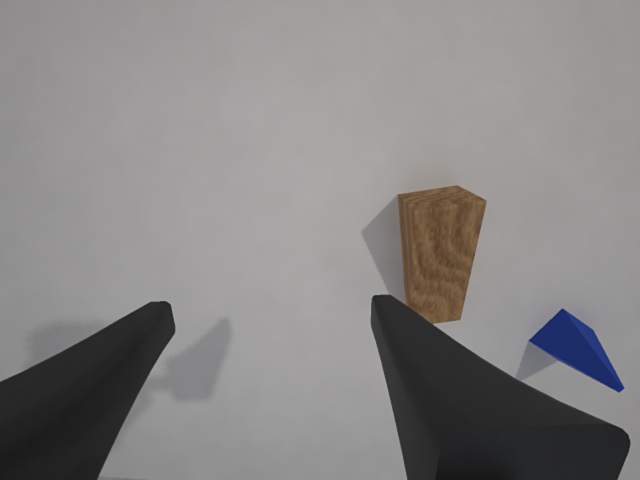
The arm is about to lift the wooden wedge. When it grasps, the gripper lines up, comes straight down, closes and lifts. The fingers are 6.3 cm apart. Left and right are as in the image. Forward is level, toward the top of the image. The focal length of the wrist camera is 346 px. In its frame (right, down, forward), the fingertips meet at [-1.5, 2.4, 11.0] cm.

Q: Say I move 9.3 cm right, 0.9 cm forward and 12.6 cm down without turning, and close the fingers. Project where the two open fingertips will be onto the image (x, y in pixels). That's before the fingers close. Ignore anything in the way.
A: [387, 195] and [483, 192]

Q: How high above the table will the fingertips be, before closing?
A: 0.6 cm

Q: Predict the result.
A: It's held firmly, and lifts cleanly.
